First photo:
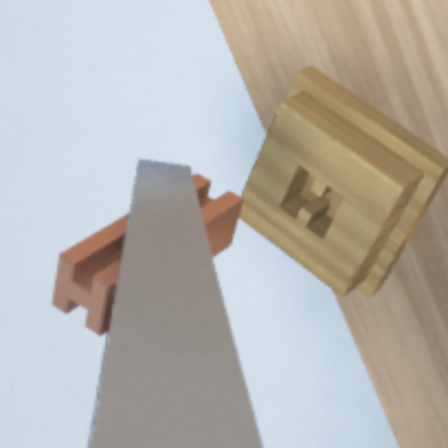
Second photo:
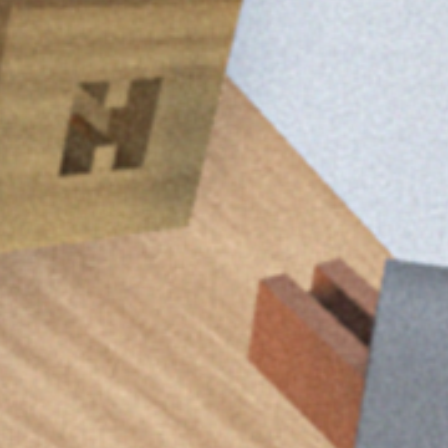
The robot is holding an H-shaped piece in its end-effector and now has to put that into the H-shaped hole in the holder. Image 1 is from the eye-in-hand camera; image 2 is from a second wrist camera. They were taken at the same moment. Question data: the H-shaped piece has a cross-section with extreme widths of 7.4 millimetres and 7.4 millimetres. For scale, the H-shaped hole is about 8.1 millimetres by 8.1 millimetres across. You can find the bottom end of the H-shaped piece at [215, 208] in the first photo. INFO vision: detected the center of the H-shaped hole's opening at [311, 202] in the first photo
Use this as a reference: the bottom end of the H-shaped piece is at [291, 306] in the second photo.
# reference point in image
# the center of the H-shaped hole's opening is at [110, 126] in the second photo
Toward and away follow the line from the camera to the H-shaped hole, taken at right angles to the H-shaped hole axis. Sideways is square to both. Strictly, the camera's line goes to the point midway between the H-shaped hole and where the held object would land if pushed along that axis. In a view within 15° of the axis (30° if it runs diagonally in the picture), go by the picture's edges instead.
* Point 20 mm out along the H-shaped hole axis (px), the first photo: [229, 255]
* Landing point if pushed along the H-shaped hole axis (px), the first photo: [300, 158]
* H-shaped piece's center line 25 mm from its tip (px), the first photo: [91, 287]
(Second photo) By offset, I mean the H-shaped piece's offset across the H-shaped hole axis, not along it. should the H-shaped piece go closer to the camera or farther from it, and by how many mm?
closer to the camera, 6.5 mm
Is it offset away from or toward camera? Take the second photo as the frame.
Away
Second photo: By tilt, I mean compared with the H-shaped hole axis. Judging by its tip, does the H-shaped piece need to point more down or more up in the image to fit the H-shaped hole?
down
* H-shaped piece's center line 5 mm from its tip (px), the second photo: [329, 342]
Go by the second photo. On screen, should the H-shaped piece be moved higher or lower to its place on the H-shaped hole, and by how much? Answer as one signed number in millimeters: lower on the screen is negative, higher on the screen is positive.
+1.4 mm
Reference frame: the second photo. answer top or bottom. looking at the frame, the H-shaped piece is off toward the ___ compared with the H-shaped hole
bottom
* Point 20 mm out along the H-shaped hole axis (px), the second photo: [260, 254]
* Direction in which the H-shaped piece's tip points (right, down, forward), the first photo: [0.60, -0.38, 0.71]
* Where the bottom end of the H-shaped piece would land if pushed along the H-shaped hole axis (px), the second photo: [143, 178]
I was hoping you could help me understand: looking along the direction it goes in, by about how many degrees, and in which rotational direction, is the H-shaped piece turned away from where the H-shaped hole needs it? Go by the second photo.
8° counterclockwise
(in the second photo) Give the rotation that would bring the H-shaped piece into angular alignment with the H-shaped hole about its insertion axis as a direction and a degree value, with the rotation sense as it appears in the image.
clockwise 8 deg
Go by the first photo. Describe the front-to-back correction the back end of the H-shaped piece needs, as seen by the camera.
Leaning away from the camera
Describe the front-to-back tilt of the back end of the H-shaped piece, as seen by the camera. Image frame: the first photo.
Leaning toward the camera
